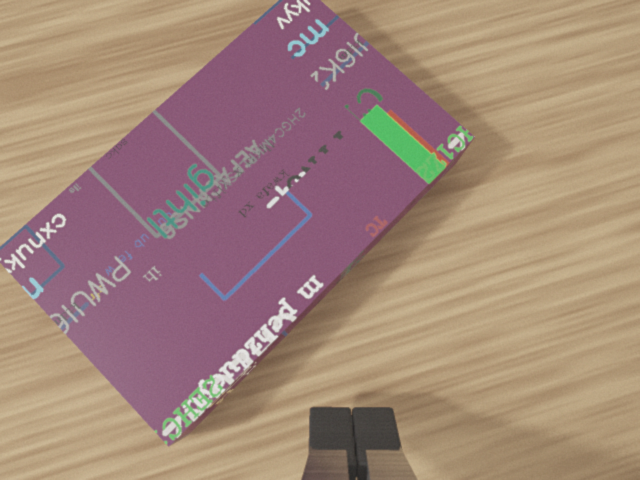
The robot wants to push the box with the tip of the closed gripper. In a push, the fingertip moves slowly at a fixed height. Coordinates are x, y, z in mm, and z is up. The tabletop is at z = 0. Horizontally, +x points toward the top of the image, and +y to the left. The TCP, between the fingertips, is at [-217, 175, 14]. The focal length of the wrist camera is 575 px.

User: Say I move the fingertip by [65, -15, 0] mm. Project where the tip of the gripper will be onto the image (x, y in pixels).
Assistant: [399, 183]

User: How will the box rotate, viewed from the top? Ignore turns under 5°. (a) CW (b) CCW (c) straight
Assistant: b
